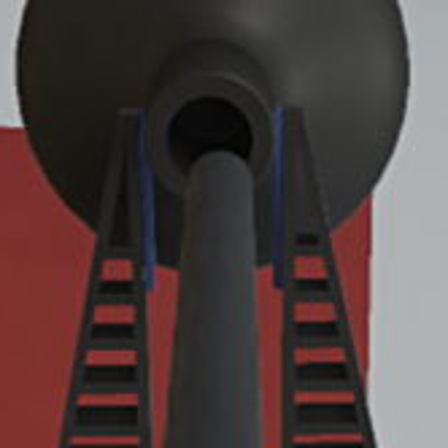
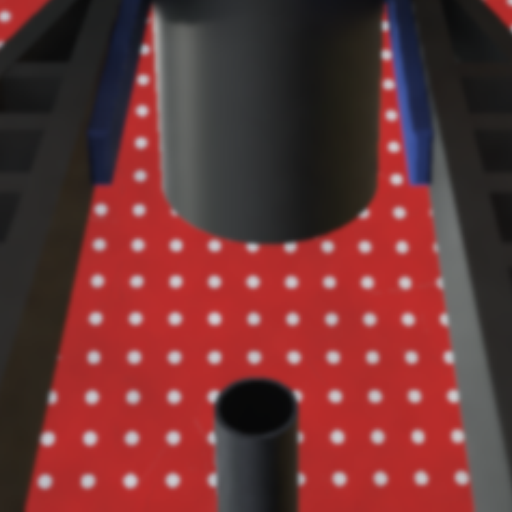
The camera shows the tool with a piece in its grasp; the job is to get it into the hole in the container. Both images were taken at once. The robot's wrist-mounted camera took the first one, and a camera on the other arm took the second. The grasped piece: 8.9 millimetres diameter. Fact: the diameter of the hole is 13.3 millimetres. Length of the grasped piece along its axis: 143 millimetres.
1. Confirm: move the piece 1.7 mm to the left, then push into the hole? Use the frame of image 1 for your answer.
Yes. It's already straight, so go ahead.
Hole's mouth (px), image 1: (209, 140)
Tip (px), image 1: (219, 184)
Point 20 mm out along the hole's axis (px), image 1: (208, 171)
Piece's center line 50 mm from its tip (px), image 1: (217, 291)
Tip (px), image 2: (256, 407)
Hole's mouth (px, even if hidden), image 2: (270, 180)
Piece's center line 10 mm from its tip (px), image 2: (257, 476)
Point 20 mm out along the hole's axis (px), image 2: (272, 343)
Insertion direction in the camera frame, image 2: [0.00, -0.88, -0.47]
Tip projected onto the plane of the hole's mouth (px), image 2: (252, 179)
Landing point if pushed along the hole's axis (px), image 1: (220, 139)
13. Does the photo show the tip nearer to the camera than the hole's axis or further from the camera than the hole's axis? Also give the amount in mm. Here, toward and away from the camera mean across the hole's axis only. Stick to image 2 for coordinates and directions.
Further, 0.2 mm
